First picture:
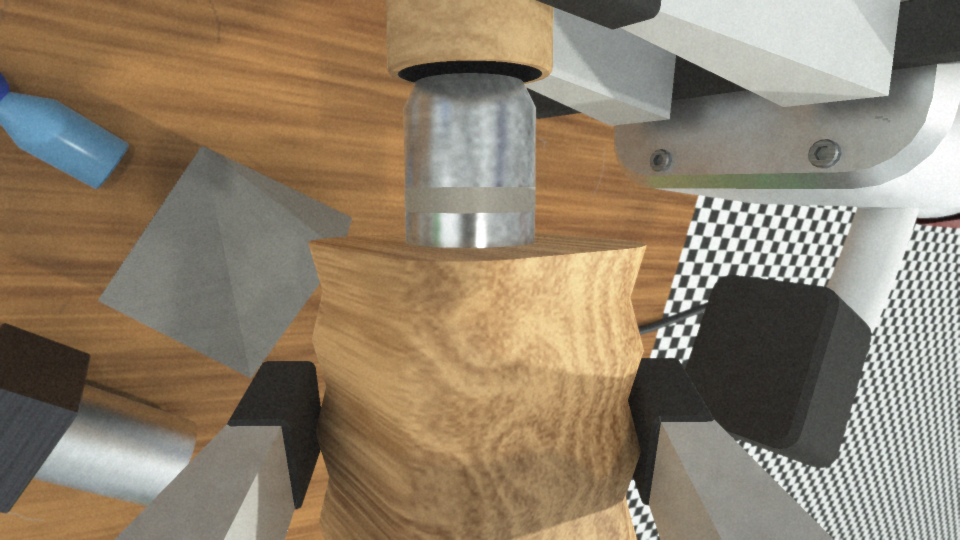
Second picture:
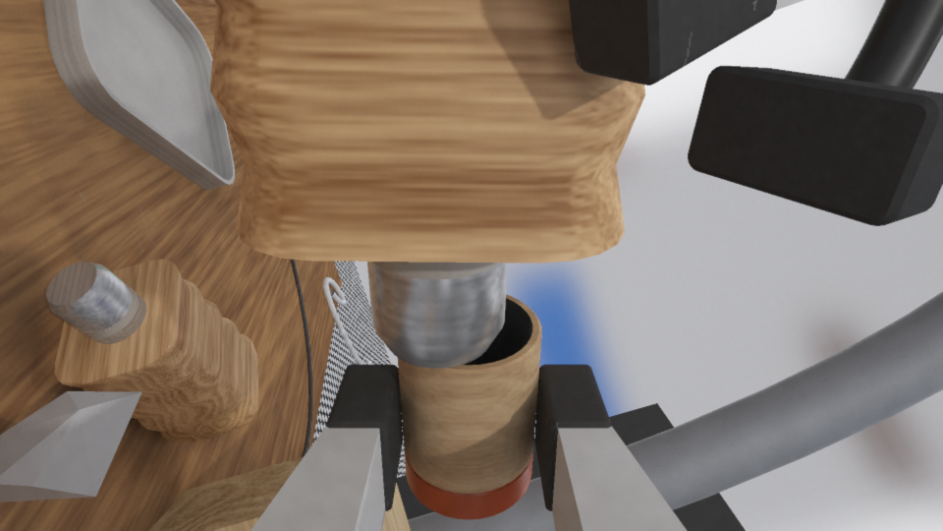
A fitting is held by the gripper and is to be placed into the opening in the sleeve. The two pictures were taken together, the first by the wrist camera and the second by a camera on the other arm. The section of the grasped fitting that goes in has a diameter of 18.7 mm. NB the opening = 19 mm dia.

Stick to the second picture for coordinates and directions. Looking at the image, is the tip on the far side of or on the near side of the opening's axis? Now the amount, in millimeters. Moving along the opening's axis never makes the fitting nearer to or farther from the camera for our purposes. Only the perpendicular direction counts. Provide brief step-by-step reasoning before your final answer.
The second picture: tip at (439, 334), opening at (468, 324)
The first picture: tip at (469, 84), opening at (470, 75)
Let g be the gap along the axis, d the offset away from the second picture's camera, and s the offset to the right in the second picture
s ≈ -4.4 mm
In the second picture it looks -1.4 mm out along the axis: 0.82 g + 0.57 d + 0.02 s = -1.4
In the first picture it looks -0.1 mm across the axis (right is positive): -0.83 d + 0.55 s = -0.1
Solving: g = 0.3 mm, d = -2.8 mm
Answer: Near side, 2.8 mm
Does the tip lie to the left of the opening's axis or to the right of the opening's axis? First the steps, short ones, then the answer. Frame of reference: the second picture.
Tip at (439, 334), opening at (468, 324)
Gap along the axis ≈ 0.3 mm
Pushed straight in, it lands at (439, 335)
Its miss has a component of 29.8 px left
Scale that way ≈ 6.82 px/mm
Offset = 29.8 / 6.82 = 4.4 mm
Answer: Left
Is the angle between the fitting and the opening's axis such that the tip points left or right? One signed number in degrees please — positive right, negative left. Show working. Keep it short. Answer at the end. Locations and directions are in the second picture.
Tip at (439, 334)
30 mm back along its center line: (435, 128)
If it were straight, that would be at (433, 129)
The difference has a component of 2.9 px right
At about 8.34 px/mm, that's 2.9 / 8.34 = 0.3 mm
Its back end leans asin(0.3 / 30) = 1° that way, so its tip points left
Answer: -1
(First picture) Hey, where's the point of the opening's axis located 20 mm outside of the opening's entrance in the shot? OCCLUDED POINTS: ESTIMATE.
(471, 226)
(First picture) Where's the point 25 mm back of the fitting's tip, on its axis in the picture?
(470, 259)
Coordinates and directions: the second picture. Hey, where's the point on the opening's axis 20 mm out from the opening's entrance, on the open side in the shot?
(468, 199)
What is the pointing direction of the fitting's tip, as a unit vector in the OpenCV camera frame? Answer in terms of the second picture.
[-0.01, 0.89, 0.46]
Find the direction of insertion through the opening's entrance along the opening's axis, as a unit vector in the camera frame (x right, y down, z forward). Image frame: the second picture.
[0.00, 0.88, 0.47]
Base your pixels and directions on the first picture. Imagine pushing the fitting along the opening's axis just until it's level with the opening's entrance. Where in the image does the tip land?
(469, 82)
